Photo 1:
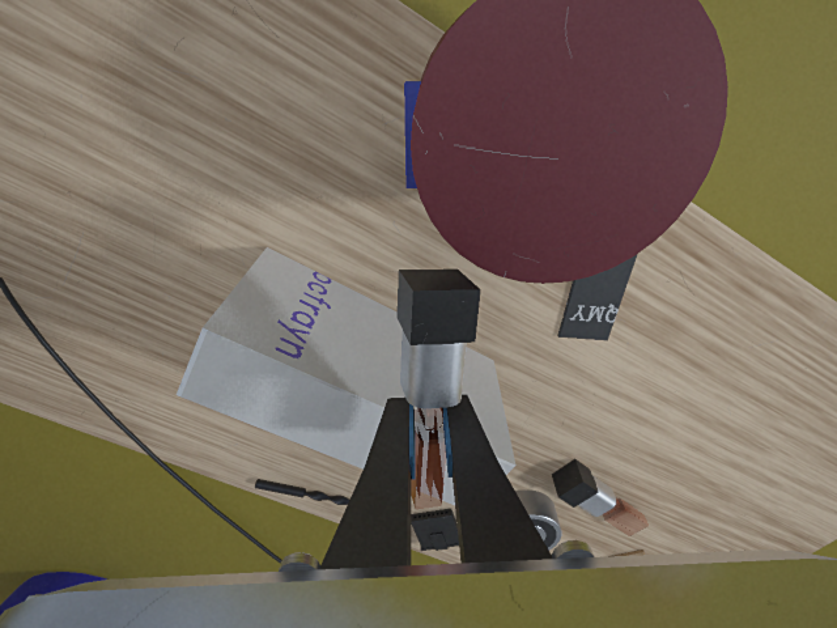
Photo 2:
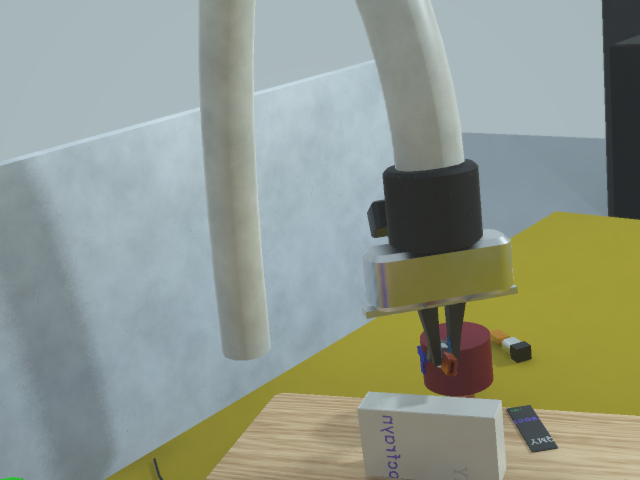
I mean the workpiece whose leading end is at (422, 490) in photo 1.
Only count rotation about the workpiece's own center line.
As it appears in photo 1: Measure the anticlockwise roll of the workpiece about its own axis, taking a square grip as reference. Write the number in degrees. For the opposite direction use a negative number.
12

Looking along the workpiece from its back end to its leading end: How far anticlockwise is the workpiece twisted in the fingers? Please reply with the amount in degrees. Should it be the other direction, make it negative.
12

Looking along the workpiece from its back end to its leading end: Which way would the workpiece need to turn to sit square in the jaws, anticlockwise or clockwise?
clockwise

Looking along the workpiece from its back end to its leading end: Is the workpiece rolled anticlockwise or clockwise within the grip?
anticlockwise
